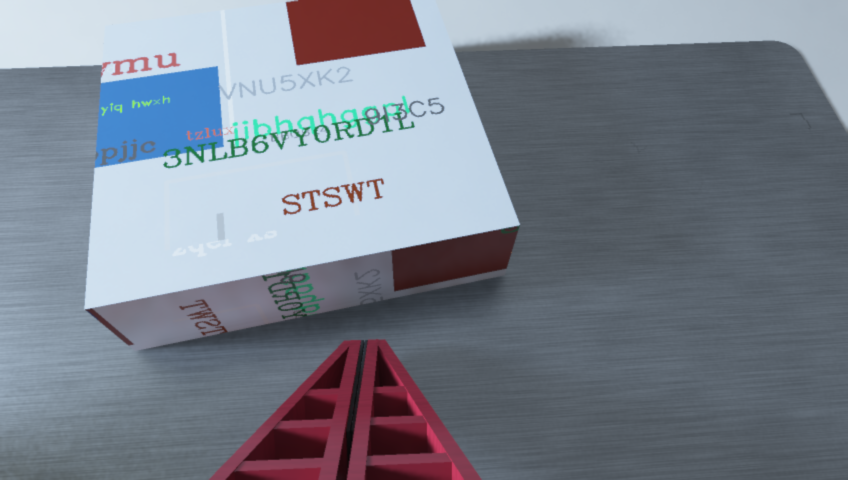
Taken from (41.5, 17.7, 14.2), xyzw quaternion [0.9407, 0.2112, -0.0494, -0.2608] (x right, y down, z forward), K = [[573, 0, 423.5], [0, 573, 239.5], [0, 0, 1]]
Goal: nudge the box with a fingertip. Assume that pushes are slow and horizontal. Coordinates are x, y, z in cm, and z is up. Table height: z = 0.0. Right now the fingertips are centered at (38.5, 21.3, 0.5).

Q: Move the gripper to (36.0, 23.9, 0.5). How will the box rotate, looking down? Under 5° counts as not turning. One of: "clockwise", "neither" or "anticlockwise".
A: neither

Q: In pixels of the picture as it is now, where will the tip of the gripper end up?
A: (331, 243)
